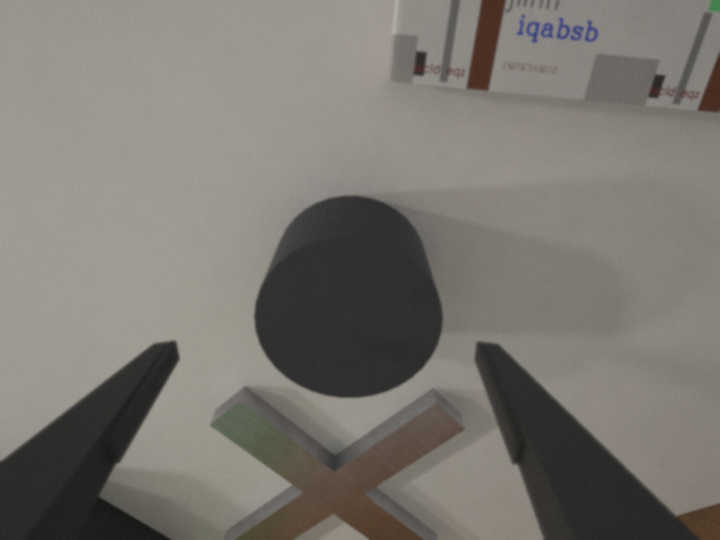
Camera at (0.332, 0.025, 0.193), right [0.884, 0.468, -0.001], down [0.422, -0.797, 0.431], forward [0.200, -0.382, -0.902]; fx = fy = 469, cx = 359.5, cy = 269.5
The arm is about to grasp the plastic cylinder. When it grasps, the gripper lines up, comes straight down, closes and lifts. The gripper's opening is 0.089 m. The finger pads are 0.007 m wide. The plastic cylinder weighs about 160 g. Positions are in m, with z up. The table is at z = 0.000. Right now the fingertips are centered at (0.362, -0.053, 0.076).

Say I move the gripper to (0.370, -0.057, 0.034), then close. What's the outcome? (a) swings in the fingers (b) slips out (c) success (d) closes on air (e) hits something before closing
c
